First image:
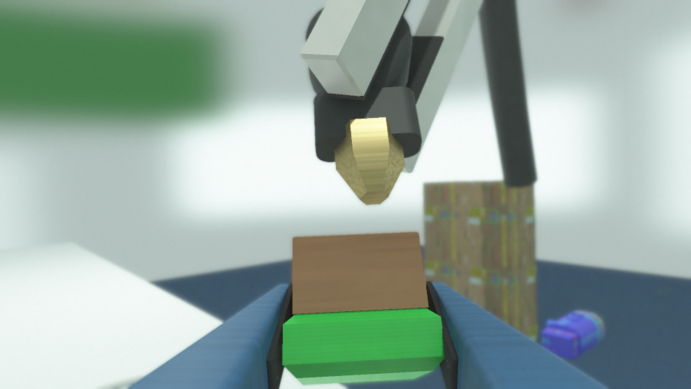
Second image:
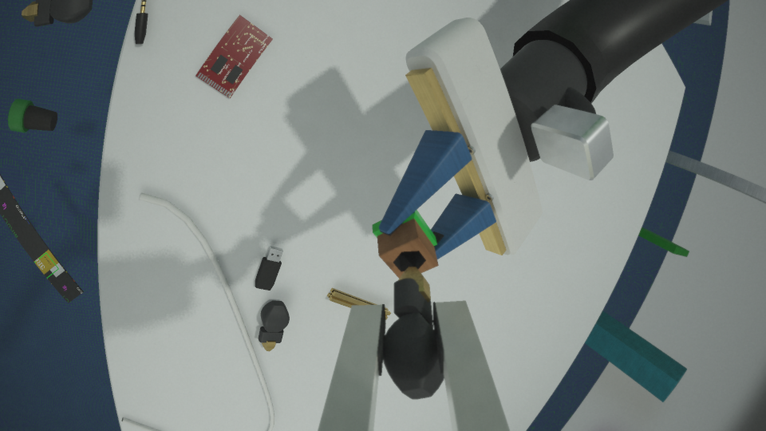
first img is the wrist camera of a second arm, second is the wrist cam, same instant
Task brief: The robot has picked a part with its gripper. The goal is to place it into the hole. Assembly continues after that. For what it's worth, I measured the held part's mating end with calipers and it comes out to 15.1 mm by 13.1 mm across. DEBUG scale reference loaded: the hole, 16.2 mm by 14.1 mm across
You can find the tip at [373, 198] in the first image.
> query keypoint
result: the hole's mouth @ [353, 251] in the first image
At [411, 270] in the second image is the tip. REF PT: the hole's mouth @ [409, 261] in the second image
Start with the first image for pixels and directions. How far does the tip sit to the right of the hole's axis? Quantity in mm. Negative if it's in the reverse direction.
5.0
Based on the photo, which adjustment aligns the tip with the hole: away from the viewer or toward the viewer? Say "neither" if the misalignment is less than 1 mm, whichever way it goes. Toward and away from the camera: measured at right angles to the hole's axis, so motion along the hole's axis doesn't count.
away
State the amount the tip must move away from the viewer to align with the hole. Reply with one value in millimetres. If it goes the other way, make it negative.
1.7
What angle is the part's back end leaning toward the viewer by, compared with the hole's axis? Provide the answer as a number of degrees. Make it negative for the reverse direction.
-5.4
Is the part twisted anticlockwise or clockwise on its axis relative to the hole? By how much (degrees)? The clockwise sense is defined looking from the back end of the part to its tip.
2.5° clockwise
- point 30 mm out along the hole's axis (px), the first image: [345, 126]
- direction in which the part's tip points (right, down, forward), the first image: [0.06, 0.86, -0.51]
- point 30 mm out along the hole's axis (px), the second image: [417, 312]
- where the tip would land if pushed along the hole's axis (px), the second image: [409, 253]
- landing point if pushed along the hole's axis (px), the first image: [377, 246]
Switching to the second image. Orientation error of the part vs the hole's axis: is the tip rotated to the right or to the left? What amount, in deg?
5.0° right
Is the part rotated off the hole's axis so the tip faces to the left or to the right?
right
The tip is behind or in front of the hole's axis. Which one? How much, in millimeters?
5.2 mm in front
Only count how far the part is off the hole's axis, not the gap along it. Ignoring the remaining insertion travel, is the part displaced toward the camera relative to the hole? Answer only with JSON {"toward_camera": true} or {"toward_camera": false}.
{"toward_camera": true}
